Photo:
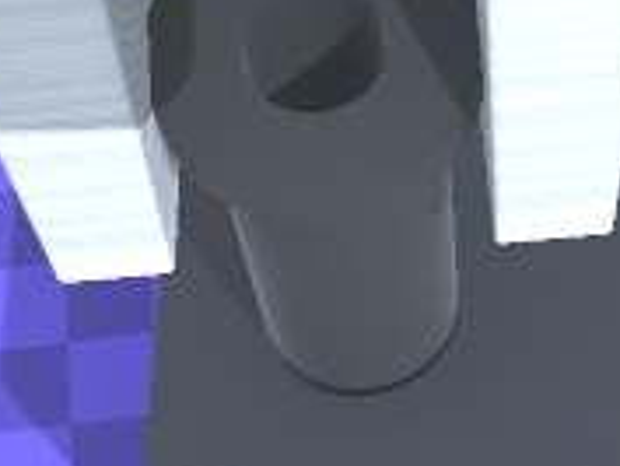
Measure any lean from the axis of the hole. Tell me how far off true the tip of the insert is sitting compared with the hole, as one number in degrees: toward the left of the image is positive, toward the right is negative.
3°
